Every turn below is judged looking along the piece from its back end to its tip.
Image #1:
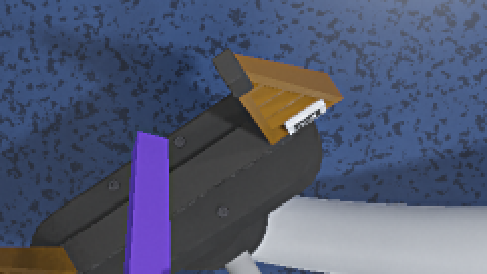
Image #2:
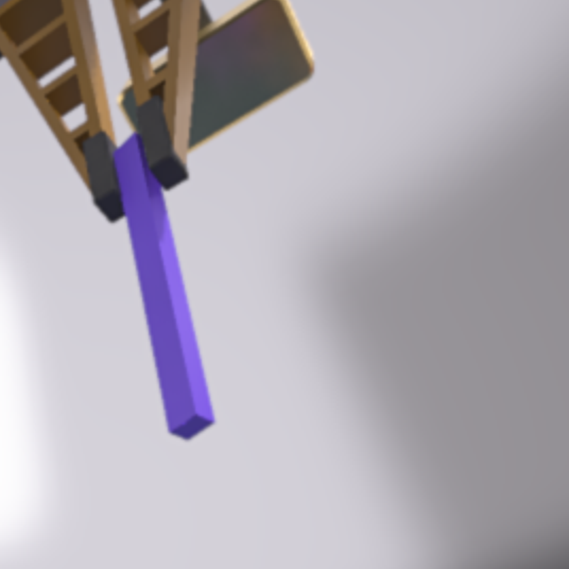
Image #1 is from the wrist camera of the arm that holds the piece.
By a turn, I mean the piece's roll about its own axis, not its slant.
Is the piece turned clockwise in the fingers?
yes

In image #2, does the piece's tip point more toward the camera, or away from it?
toward

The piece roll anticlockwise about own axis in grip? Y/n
no
